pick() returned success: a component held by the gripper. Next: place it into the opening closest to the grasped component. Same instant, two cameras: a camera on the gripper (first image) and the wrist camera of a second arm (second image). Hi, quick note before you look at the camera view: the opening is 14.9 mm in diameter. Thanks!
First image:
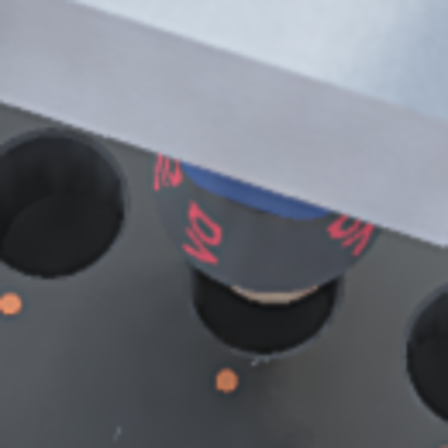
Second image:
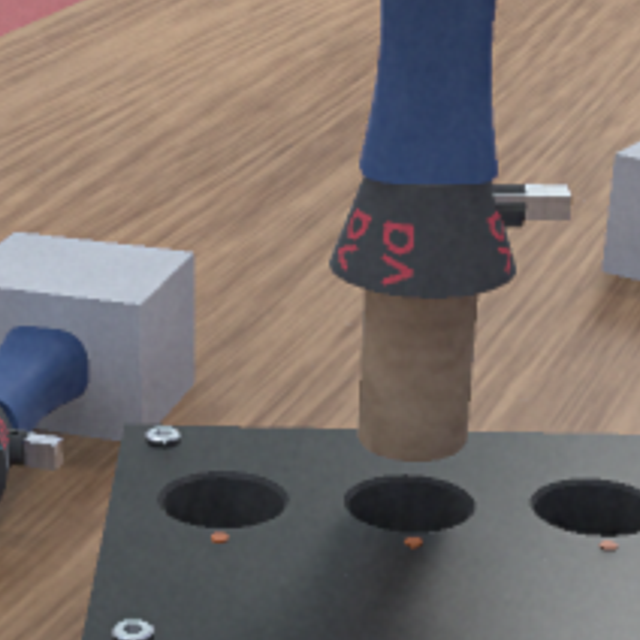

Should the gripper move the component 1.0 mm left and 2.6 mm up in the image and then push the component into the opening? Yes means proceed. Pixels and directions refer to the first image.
No. That move goes the wrong way. Shift the component 1.0 mm left and 2.6 mm down in the image. Then guide it straight in.
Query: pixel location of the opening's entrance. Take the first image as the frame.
(264, 279)
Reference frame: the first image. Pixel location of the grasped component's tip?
(274, 236)
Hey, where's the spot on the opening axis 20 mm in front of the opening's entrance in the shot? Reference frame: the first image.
(263, 228)
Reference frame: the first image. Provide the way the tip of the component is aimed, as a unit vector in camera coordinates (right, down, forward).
[0.00, 0.26, 0.96]
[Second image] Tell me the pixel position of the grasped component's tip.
(412, 440)
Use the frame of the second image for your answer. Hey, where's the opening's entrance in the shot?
(409, 502)
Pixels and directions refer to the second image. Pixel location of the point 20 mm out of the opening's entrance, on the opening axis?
(418, 347)
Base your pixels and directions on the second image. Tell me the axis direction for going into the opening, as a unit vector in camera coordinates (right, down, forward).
[-0.01, 0.85, 0.52]
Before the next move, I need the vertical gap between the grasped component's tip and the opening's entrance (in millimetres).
7.1 mm
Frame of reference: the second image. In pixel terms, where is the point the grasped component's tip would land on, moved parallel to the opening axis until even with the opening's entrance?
(408, 493)
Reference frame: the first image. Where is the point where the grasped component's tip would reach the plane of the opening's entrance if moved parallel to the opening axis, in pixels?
(274, 254)
